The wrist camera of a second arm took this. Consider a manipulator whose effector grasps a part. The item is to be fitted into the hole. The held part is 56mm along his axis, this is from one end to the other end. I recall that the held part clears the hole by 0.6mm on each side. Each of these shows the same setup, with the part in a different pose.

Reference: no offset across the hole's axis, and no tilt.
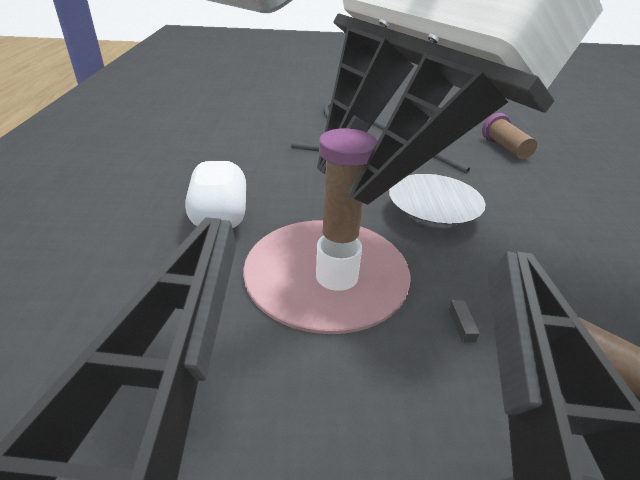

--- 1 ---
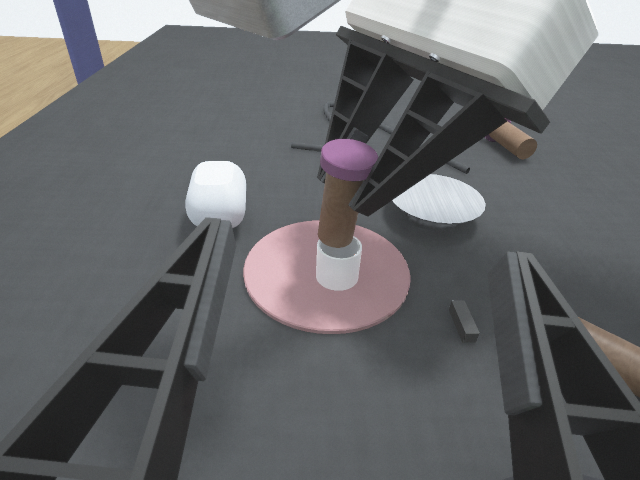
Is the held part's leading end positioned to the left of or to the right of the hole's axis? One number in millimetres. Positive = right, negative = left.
-3

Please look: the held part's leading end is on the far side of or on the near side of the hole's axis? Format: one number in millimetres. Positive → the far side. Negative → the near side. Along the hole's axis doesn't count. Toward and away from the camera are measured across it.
5

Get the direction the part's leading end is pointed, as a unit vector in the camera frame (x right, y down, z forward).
[-0.11, 0.73, 0.68]

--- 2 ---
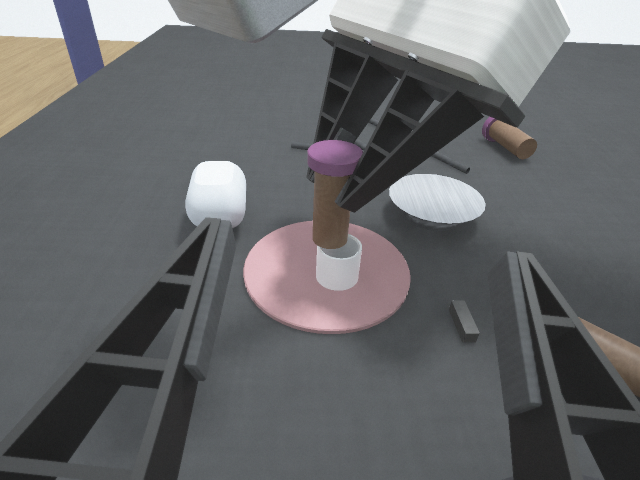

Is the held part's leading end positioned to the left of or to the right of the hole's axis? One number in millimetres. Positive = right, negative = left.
-6

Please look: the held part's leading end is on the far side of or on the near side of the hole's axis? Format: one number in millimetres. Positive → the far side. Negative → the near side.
6

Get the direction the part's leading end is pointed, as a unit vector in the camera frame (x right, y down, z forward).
[-0.04, 0.80, 0.60]

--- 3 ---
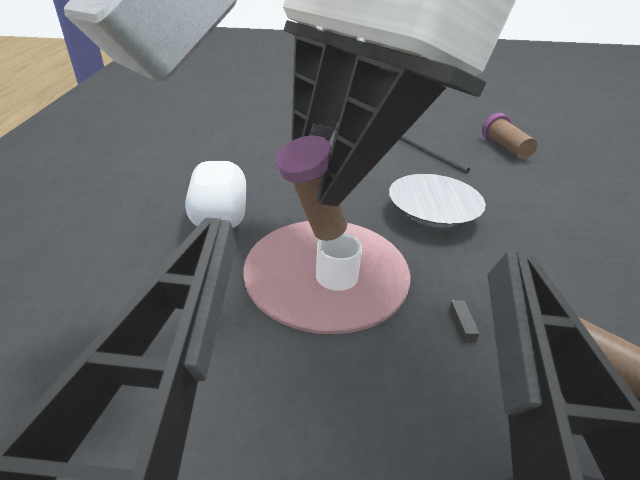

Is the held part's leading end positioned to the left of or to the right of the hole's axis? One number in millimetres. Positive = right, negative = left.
-6

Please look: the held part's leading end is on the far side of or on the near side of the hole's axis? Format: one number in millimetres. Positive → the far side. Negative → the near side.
10

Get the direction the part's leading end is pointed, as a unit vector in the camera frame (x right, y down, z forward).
[0.27, 0.65, 0.71]
